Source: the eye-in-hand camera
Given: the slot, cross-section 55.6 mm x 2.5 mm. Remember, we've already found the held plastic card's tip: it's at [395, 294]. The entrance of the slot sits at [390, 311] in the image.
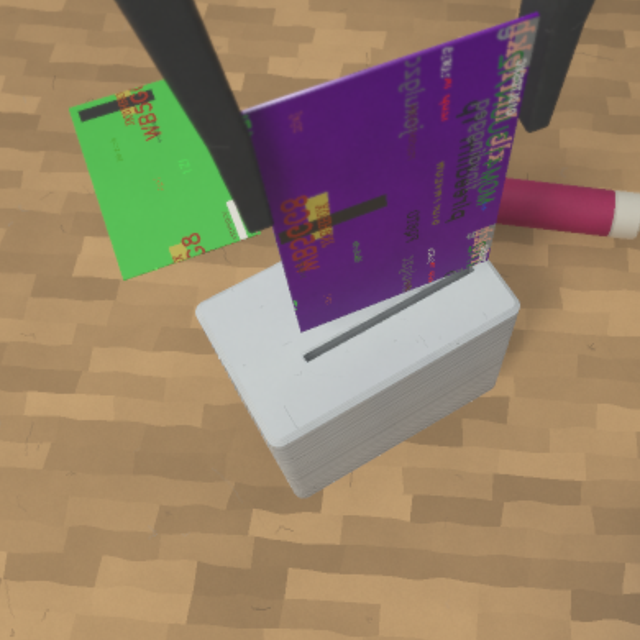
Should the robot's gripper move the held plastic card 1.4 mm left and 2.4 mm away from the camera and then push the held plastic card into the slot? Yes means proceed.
No. Roll the held plastic card 7.7° counterclockwise, as seen from its back end. Then make that move, and guide it straight in.

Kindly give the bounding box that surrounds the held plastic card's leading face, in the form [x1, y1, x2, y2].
[304, 259, 483, 331]

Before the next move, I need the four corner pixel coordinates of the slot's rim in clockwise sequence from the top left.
[302, 354], [470, 263], [475, 269], [307, 361]

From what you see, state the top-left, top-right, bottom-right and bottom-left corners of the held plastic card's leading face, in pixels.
[304, 328], [481, 259], [483, 262], [306, 331]

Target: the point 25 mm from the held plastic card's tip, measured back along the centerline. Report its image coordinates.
[395, 246]

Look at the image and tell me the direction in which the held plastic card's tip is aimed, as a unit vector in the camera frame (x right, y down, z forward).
[-0.02, 0.38, 0.92]

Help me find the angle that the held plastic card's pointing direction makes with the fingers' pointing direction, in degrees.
0.0

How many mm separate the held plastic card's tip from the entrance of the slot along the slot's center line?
15.0 mm

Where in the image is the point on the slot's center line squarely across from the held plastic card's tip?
[390, 286]

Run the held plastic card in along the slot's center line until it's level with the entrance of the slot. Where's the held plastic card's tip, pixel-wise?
[396, 318]
